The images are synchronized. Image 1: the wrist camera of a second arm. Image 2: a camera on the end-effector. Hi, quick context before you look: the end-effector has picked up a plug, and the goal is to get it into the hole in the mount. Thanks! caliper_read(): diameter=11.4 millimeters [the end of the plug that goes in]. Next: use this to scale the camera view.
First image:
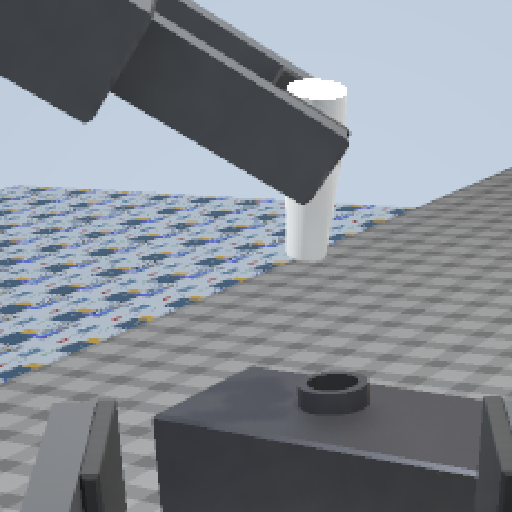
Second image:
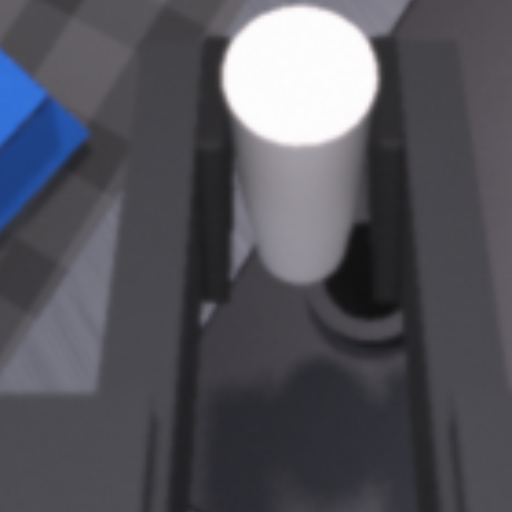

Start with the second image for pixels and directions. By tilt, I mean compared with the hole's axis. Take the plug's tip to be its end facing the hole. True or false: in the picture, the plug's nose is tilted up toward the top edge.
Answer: False
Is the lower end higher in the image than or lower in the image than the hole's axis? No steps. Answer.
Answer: lower
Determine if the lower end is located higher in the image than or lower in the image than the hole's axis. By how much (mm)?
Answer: lower, 4.2 mm
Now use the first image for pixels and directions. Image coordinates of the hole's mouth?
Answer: (332, 382)
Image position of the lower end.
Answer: (306, 252)
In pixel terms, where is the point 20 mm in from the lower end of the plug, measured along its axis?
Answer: (312, 165)
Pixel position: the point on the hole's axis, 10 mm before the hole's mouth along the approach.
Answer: (330, 338)
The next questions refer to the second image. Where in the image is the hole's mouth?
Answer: (372, 269)
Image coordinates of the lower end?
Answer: (301, 241)
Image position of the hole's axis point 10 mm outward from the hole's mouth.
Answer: (353, 247)
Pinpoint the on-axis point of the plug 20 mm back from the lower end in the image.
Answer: (300, 158)
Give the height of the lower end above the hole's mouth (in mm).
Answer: 29.4 mm
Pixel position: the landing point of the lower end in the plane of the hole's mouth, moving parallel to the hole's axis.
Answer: (364, 307)
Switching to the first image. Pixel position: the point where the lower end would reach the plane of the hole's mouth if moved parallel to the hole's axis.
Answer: (313, 381)
